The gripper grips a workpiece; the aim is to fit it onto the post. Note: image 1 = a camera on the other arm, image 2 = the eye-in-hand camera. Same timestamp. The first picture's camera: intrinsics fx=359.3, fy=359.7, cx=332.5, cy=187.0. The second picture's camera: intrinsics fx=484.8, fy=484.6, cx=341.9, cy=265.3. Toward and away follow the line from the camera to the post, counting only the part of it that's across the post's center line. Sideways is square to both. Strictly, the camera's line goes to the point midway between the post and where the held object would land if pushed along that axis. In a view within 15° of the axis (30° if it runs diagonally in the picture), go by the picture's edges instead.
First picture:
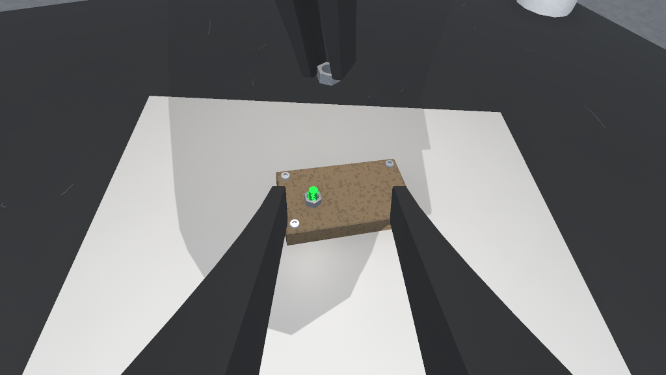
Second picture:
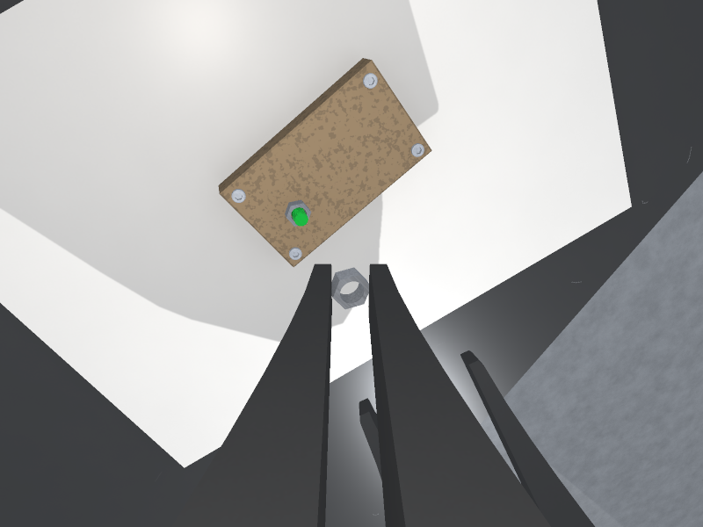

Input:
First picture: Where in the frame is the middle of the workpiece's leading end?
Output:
(328, 78)
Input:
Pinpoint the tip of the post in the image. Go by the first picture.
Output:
(313, 190)
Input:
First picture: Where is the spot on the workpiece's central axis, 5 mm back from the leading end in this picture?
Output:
(329, 69)
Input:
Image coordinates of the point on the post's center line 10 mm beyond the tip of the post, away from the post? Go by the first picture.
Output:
(314, 179)
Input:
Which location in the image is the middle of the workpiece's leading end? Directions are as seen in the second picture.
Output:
(347, 283)
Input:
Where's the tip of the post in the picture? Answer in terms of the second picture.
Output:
(301, 220)
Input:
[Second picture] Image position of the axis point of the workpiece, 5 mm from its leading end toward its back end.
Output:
(352, 292)
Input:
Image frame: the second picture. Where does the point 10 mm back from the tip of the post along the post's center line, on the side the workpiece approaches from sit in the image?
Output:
(306, 228)
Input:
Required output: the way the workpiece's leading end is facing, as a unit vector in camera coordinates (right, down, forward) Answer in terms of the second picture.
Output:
[-0.25, -0.44, 0.86]
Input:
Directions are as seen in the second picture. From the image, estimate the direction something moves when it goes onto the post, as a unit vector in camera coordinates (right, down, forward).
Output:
[-0.25, -0.43, 0.86]
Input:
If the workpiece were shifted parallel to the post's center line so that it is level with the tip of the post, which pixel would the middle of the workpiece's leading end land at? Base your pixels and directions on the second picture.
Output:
(301, 202)
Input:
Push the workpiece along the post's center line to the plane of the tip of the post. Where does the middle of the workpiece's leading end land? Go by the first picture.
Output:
(319, 181)
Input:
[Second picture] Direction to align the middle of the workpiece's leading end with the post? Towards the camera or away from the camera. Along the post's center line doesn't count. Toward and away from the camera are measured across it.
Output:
away
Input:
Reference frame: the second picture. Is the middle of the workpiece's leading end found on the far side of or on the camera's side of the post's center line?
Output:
camera's side
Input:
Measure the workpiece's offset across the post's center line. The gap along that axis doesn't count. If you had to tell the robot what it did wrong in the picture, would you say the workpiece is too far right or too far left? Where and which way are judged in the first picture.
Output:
I'd say it's too far right.
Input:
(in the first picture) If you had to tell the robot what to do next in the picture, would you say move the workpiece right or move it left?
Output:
I'd say move it left.
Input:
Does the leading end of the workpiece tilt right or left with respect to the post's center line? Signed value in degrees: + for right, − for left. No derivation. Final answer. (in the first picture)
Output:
0
